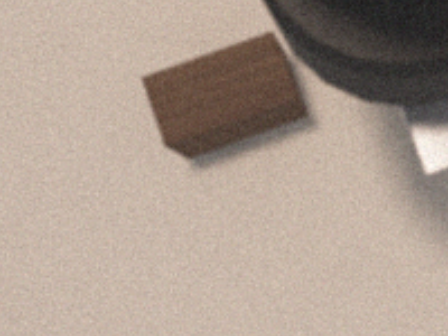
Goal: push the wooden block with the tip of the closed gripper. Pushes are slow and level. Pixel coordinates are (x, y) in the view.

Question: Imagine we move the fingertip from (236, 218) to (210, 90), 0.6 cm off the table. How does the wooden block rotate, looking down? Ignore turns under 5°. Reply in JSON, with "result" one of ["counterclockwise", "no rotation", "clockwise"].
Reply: {"result": "clockwise"}
